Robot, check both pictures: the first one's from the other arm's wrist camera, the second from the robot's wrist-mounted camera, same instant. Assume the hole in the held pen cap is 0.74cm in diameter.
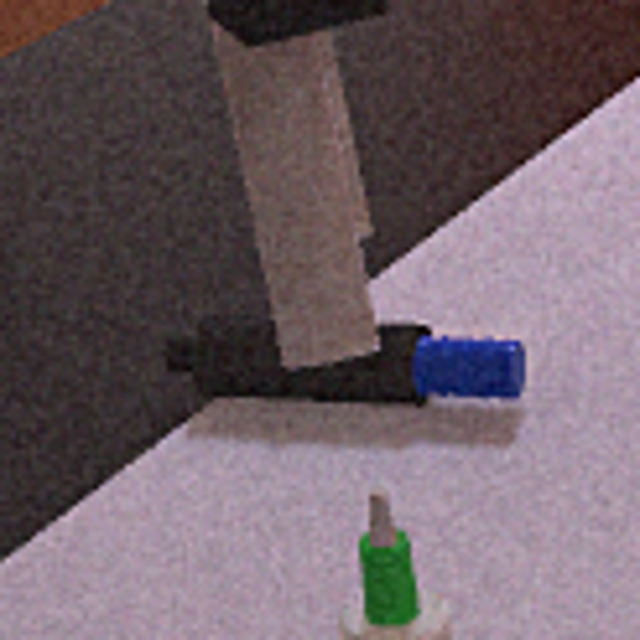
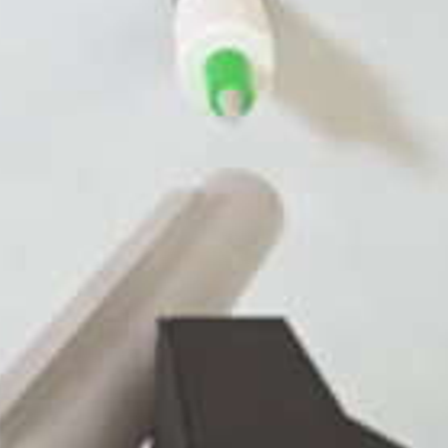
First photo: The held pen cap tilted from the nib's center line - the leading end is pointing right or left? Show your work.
Leading end at x=332, y=357
30 mm back along its center line: x=271, y=67
If it were straight, that would be at x=296, y=78
The difference has a component of 24.5 px left
At about 10.27 px/mm, that's 24.5 / 10.27 = 2.4 mm
Its tail end leans asin(2.4 / 30) = 5° that way, so its leading end points right
Answer: Right
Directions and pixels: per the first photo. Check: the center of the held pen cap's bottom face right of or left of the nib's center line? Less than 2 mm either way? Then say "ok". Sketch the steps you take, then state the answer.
Leading end at x=332, y=357, nib at x=377, y=491
Gap along the axis ≈ 16.9 mm
Pushed straight on, it lands at x=351, y=499
Its miss has a component of 27.0 px left
Scale that way ≈ 9.5 px/mm
Offset = 27.0 / 9.5 = 2.8 mm
Answer: Left
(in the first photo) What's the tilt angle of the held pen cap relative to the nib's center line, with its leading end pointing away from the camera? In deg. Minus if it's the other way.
-20
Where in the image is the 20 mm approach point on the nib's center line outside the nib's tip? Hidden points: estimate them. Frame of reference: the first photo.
x=356, y=323
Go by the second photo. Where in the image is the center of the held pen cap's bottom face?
x=238, y=212
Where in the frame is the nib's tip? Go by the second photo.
x=234, y=120
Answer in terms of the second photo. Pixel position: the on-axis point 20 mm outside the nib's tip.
x=245, y=201
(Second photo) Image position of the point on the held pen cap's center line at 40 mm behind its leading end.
x=85, y=414
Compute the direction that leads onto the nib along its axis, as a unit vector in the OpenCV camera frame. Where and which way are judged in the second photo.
[0.10, -0.46, 0.88]
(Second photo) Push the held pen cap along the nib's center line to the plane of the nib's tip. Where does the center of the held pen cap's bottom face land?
x=229, y=143
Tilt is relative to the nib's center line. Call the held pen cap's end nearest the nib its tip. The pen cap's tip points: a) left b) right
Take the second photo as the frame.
b
